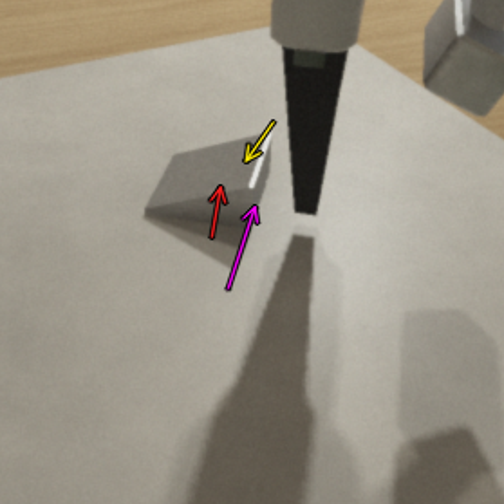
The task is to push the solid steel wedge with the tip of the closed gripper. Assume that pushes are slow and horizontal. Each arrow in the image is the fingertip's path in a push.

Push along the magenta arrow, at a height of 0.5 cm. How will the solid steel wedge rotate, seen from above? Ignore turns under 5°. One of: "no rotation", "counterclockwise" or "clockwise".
counterclockwise
